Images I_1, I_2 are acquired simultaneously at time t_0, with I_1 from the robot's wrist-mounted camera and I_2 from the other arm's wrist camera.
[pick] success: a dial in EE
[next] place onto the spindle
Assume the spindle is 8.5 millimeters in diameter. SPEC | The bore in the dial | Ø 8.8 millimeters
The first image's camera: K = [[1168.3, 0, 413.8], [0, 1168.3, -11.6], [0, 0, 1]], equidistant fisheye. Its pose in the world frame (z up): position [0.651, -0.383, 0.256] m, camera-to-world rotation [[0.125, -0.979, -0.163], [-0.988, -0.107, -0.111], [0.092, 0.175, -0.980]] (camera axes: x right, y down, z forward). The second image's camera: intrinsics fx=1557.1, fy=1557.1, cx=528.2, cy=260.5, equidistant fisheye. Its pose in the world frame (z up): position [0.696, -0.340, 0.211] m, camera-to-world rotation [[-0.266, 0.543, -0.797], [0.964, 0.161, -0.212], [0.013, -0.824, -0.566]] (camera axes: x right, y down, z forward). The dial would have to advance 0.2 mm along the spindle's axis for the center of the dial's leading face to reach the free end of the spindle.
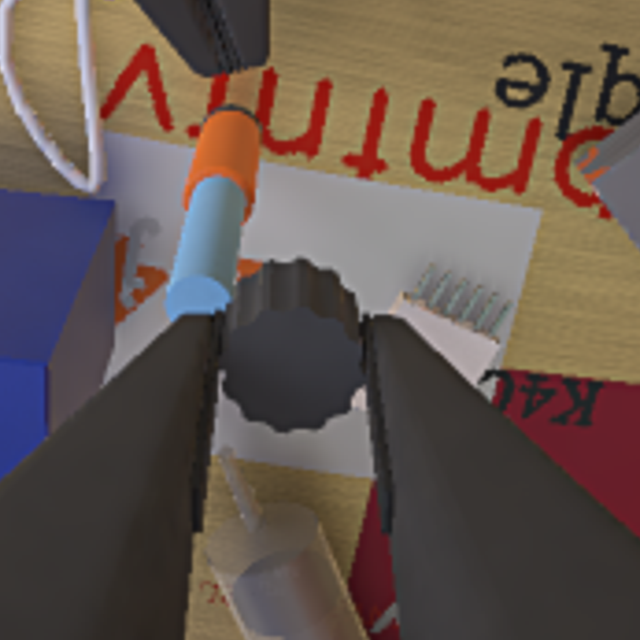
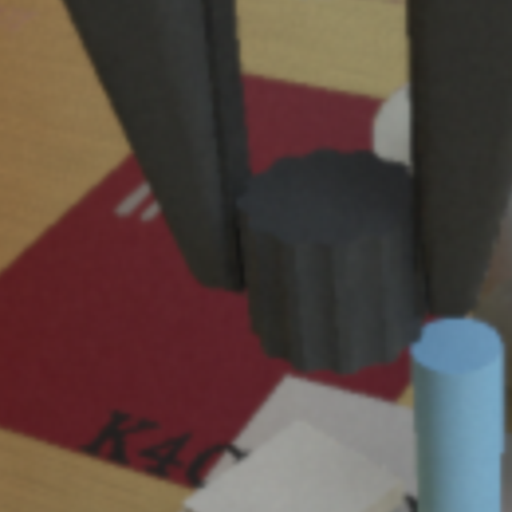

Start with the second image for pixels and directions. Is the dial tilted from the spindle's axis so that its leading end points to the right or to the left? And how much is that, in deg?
0 degrees

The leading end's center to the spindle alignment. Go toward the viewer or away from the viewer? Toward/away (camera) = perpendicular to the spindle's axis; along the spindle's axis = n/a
toward

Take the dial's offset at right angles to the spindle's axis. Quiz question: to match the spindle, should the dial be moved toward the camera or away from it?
Toward it

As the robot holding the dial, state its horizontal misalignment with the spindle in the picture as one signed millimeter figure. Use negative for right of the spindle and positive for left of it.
+11 mm

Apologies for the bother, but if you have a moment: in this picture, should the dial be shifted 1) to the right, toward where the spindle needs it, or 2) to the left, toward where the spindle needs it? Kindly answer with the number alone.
1
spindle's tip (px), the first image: (198, 305)
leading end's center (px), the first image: (292, 318)
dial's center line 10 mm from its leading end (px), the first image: (292, 355)
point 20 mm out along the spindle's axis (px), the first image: (184, 383)
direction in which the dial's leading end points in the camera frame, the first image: [-0.09, -0.18, 0.98]
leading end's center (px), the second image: (339, 320)
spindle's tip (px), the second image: (456, 345)
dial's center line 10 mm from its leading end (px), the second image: (332, 232)
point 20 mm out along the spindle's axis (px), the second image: (453, 161)
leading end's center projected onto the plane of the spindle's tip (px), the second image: (339, 321)
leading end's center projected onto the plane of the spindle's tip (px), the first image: (292, 317)
